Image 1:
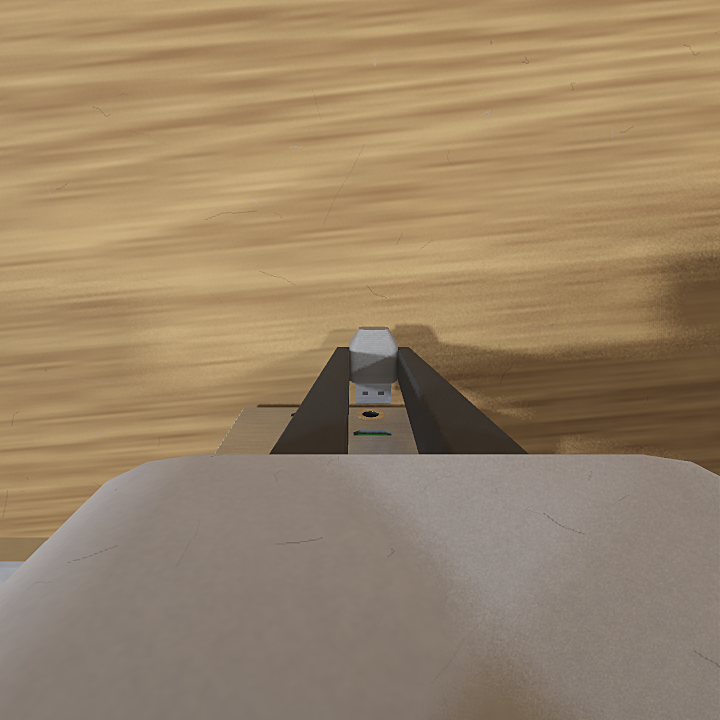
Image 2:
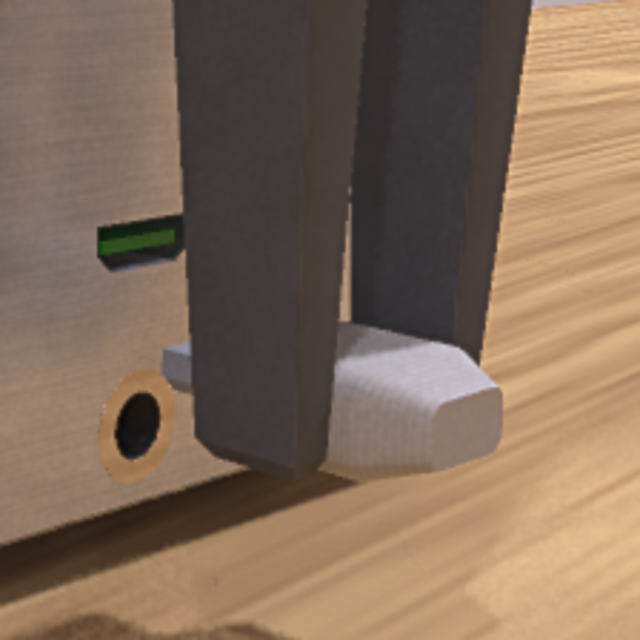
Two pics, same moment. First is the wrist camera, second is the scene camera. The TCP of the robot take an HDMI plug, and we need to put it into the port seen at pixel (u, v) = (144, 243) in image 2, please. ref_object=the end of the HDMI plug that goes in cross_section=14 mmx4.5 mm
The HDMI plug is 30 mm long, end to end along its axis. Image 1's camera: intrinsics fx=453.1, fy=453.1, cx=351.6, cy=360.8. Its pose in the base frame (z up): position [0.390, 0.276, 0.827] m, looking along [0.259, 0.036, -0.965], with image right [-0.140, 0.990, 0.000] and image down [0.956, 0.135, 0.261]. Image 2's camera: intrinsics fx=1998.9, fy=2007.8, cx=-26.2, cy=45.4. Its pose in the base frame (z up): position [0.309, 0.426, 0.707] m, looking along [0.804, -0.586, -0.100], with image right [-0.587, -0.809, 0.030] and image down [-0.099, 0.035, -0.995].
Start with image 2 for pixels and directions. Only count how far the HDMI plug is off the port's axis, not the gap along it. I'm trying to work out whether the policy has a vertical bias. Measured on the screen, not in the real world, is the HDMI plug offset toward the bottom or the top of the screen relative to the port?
Bottom
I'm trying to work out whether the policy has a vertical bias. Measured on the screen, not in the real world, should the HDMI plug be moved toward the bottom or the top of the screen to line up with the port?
Top
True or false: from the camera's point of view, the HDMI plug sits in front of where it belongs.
False
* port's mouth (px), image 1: x=372, y=432
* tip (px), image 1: x=372, y=401
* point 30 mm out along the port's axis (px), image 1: x=373, y=356
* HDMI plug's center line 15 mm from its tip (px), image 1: x=373, y=365
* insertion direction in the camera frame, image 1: [0.00, 0.97, 0.26]
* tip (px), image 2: x=206, y=359
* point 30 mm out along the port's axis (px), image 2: x=394, y=297
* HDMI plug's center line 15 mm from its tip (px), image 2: x=331, y=392
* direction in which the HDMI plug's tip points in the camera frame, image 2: [-0.69, -0.09, 0.71]
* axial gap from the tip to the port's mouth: 9.0 mm
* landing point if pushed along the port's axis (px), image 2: x=138, y=341
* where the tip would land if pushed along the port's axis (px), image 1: x=372, y=422
